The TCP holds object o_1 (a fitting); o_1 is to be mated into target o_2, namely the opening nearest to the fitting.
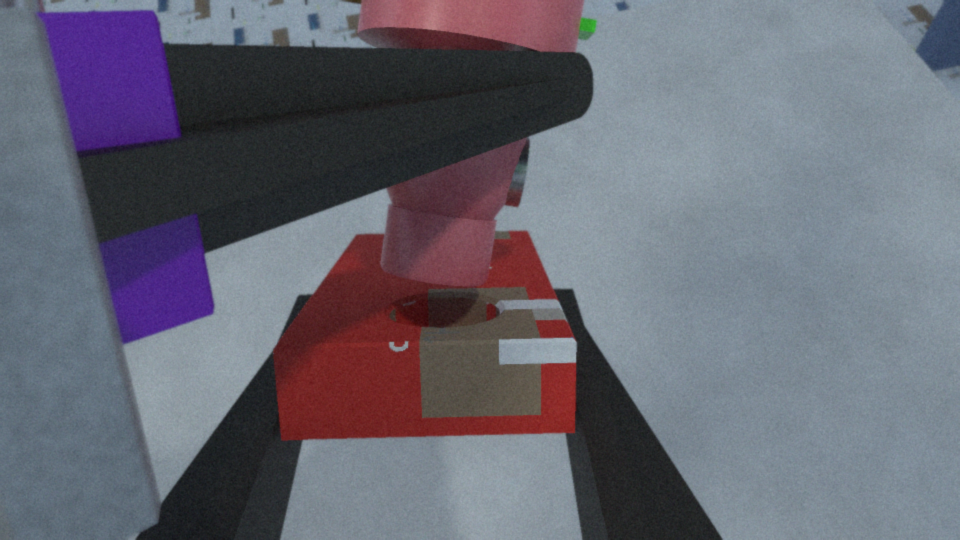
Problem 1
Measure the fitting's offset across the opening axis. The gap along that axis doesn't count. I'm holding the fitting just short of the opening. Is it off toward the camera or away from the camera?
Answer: It's off away from the camera.
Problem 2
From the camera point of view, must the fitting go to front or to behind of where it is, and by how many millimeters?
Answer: To front, 1.6 mm
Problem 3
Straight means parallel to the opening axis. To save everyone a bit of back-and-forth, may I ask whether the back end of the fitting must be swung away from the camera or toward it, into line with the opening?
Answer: Toward
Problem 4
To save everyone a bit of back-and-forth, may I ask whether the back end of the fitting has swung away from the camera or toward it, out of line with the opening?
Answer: Away
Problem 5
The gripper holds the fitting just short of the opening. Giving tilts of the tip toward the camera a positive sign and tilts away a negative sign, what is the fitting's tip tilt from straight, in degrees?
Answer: +6°
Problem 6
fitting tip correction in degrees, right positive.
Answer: 10
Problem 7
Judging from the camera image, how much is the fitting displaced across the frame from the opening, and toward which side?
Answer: 1.8 mm toward the left
